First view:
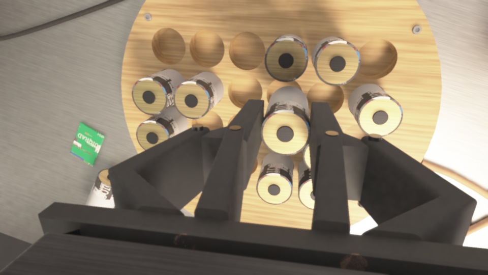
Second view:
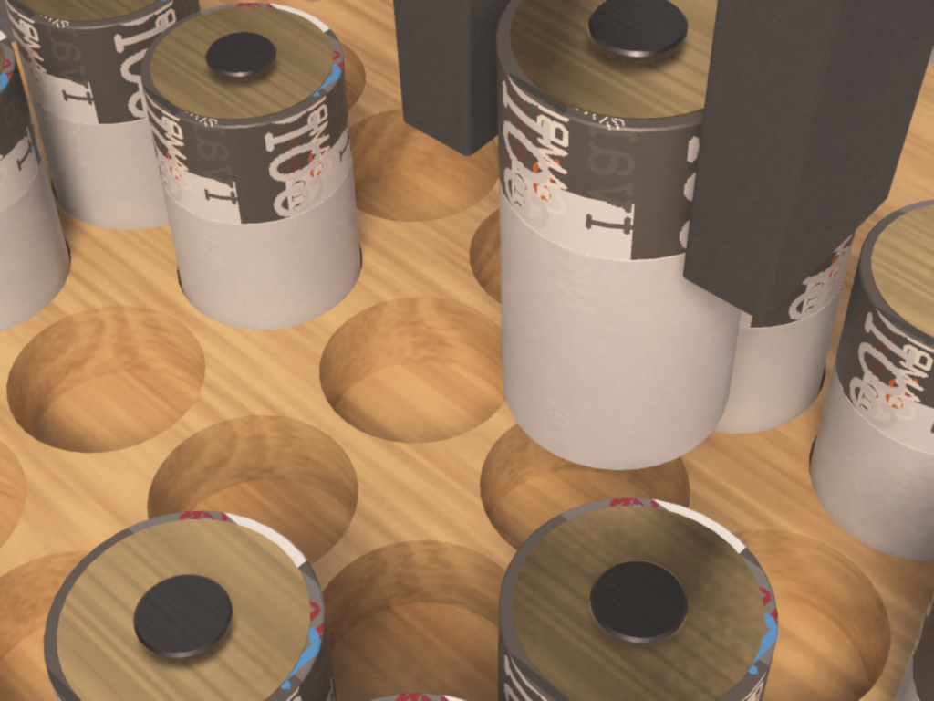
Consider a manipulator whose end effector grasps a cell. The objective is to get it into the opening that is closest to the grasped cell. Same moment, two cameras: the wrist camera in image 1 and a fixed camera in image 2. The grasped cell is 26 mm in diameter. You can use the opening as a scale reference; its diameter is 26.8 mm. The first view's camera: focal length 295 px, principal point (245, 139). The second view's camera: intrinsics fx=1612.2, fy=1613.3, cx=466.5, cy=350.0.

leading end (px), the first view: (288, 104)
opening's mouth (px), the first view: (284, 95)
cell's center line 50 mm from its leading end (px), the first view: (285, 133)
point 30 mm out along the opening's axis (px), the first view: (282, 106)
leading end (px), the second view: (615, 381)
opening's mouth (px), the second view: (584, 485)
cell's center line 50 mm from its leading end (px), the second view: (637, 33)
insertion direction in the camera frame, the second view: [0.01, 0.67, 0.74]
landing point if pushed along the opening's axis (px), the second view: (604, 504)
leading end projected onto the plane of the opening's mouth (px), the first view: (289, 96)
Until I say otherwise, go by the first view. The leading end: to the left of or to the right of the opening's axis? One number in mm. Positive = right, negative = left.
3.8
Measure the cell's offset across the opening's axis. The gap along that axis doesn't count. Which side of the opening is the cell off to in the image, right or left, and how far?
Right, 3.8 mm
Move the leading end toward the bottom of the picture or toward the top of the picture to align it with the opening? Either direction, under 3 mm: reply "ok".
ok
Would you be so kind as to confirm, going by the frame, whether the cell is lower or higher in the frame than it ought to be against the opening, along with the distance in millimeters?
Lower, 0.8 mm
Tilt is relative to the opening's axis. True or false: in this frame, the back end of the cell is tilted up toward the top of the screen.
False
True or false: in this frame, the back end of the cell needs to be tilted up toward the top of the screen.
True
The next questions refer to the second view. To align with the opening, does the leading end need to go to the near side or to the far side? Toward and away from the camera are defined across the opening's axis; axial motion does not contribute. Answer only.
far side
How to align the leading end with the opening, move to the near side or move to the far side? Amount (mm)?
far side, 2.8 mm
